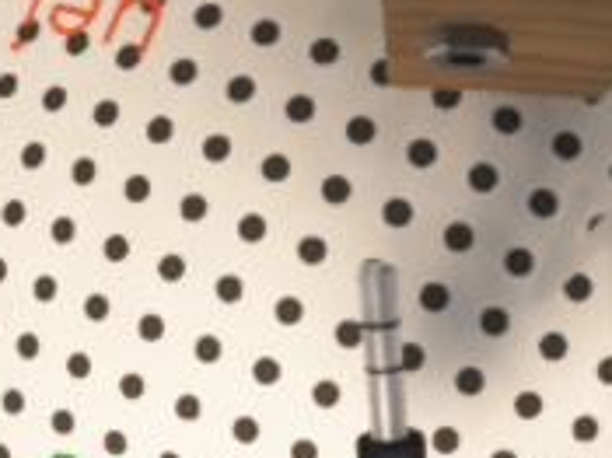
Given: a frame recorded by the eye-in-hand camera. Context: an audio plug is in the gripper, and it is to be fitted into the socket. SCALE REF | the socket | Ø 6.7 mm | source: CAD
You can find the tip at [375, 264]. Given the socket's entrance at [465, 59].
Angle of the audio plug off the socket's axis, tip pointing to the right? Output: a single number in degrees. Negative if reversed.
-5

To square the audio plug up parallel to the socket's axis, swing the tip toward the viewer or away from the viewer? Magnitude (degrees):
Away, 11°

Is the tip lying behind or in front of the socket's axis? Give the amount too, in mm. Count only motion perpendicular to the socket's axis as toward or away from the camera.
In front, 2 mm
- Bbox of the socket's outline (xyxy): [445, 53, 486, 64]
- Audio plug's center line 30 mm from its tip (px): [389, 438]
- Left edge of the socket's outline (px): [445, 58]
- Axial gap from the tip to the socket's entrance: 35 mm
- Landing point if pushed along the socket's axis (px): [381, 53]
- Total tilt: 12°
